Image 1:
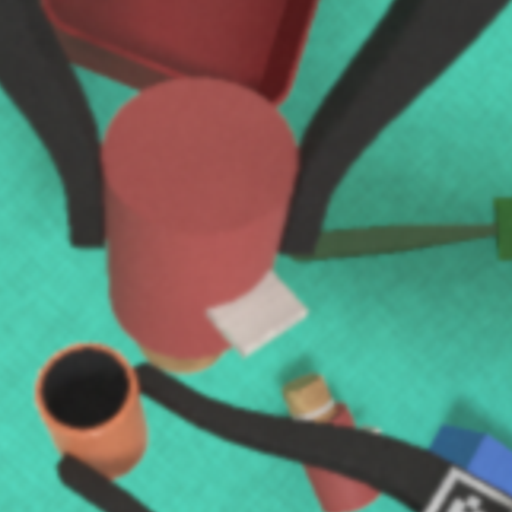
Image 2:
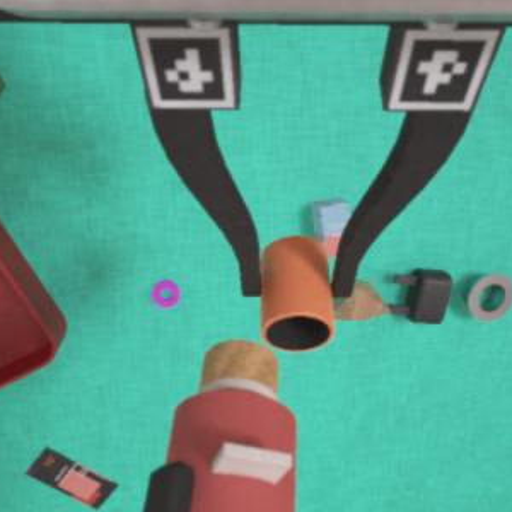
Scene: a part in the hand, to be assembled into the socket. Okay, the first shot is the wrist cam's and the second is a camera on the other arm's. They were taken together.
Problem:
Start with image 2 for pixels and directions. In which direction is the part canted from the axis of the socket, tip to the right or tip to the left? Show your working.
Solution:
Tip at [241, 360]
30 mm back along its center line: [230, 476]
If it were straight, that would be at [238, 480]
The difference has a component of 7.9 px to the left
At about 4.6 px/mm, that's 7.9 / 4.6 = 1.7 mm
Its tail end leans asin(1.7 / 30) = 3° that way, so its tip points to the right
So: right

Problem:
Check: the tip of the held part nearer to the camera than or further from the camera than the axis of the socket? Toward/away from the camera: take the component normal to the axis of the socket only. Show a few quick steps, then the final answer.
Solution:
Image 2: tip at [241, 360], socket at [297, 334]
Image 1: tip at [182, 331], socket at [85, 387]
Let g be the gap along the axis, d the offset away from image 2's camera, and s the offset to the right in image 2
s ≈ -15.4 mm
In image 2 it looks 6.1 mm out along the axis: 0.85 g + 0.53 d + 0.03 s = 6.1
In image 1 it looks 21.6 mm across the axis (right is positive): -0.57 d - 0.82 s = 21.6
Solving: g = 17.5 mm, d = -15.7 mm
So: nearer

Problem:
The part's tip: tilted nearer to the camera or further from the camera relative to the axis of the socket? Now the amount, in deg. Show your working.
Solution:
If it were straight, the part would be seen about 61° from end-on
It's seen about 56° from end-on
Its tail end leans 61 - 56 = 5° nearer to the camera, so its tip points further from the camera
So: further, 5 degrees
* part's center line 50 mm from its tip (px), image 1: [196, 180]
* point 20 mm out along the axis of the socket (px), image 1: [70, 345]
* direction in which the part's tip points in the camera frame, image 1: [0.01, 0.48, 0.87]
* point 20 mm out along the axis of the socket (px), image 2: [300, 396]
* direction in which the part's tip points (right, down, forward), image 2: [0.04, -0.79, 0.62]
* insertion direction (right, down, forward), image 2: [-0.01, -0.84, 0.55]
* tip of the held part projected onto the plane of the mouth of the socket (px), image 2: [242, 304]
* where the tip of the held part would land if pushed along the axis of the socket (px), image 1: [187, 369]
